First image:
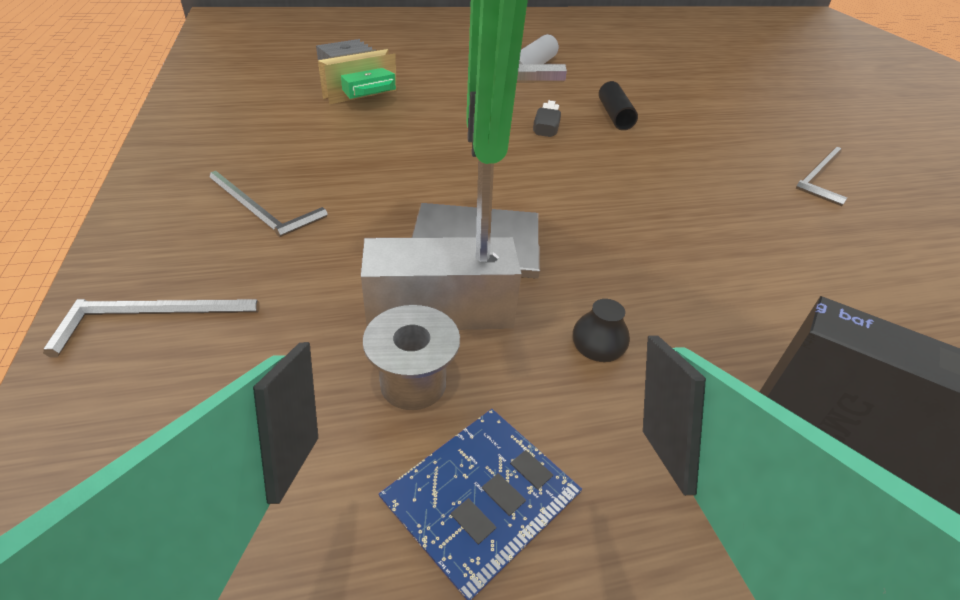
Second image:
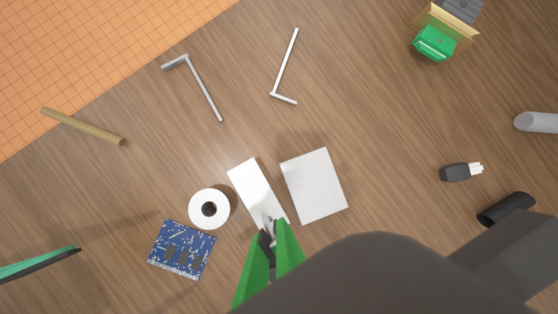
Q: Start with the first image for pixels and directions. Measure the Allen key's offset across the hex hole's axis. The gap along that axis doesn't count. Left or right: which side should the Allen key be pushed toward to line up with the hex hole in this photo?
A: right
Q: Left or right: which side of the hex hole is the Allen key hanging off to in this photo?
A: left
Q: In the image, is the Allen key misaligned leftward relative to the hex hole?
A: Yes
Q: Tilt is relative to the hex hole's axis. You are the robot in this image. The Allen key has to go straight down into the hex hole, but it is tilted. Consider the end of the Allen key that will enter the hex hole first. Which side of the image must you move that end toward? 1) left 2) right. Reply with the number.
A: 1
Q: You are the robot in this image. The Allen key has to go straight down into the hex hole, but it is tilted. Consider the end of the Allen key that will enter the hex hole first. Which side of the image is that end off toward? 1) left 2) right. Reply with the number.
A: 2
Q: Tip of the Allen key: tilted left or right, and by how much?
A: Right by 2°
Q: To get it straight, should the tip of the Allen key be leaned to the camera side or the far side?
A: Lean it 5° to the far side.
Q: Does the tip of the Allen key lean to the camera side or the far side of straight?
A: It leans to the camera side, by 5°.
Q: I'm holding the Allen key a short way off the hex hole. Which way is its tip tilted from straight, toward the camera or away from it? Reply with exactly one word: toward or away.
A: toward
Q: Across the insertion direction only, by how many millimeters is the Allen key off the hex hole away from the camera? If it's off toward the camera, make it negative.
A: -2.7 mm
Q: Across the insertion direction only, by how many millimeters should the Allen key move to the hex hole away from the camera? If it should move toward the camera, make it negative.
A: +2.7 mm
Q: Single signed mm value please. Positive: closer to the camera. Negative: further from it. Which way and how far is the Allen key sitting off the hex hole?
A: 2.7
